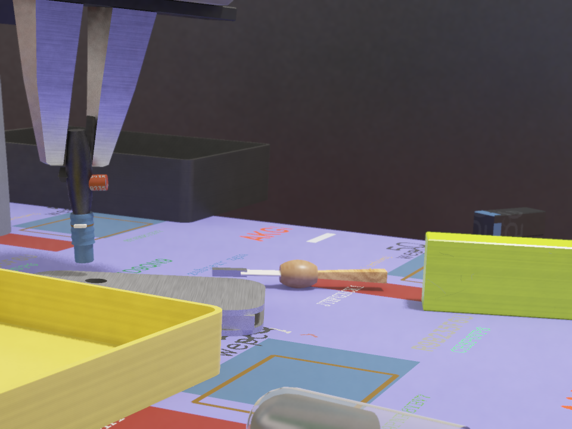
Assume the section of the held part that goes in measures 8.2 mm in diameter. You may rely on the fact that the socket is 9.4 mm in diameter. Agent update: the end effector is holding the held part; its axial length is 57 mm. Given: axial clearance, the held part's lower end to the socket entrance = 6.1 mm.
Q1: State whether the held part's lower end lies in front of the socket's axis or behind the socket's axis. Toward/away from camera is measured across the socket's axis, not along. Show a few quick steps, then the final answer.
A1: Bottom at [84, 261], socket at [96, 280]
Gap along the axis ≈ 6.1 mm
Pushed straight in, it lands at [84, 274]
Its miss has a component of 5.7 px away from the viewer
Scale that way ≈ 0.5 px/mm
Offset = 5.7 / 0.5 = 11.4 mm
Answer: behind
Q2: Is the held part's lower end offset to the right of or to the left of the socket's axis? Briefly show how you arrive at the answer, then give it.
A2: Bottom at [84, 261], socket at [96, 280]
Gap along the axis ≈ 6.1 mm
Pushed straight in, it lands at [84, 274]
Its miss has a component of 12.1 px to the left
Scale that way ≈ 2.36 px/mm
Offset = 12.1 / 2.36 = 5.1 mm
Answer: left
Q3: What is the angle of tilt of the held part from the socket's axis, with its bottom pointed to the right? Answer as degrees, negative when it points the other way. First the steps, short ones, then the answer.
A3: Bottom at [84, 261]
50 mm back along its center line: [77, 146]
If it were straight, that would be at [86, 145]
The difference has a component of 9.3 px to the left
At about 2.39 px/mm, that's 9.3 / 2.39 = 3.9 mm
Its tail end leans asin(3.9 / 50) = 4° that way, so its bottom points to the right
Answer: 4
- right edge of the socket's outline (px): [107, 280]
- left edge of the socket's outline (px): [84, 280]
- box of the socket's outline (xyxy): [84, 278, 107, 283]
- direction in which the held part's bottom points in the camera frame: [0.02, 0.98, 0.22]
